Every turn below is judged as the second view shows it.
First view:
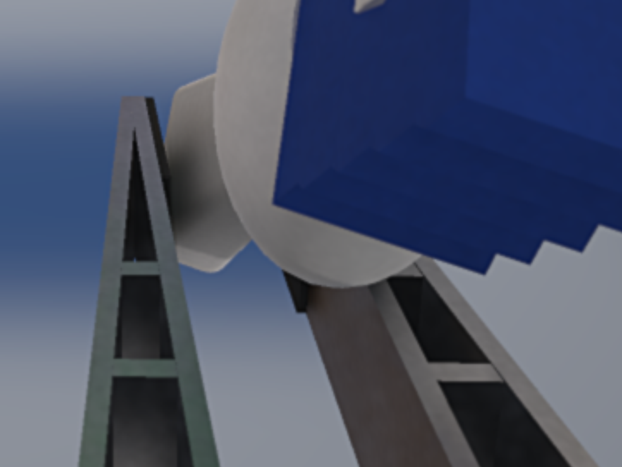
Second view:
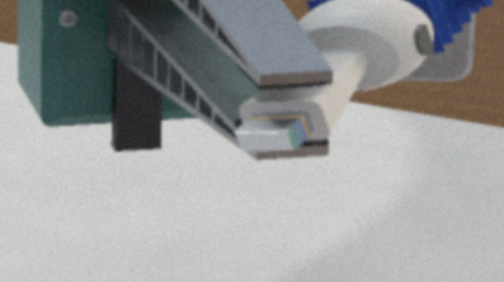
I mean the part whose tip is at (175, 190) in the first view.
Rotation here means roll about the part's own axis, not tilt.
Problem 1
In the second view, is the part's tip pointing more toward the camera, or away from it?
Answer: toward
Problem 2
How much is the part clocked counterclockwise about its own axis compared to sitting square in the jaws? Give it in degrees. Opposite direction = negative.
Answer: 16
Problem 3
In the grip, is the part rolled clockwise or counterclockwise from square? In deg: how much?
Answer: 16 deg counterclockwise
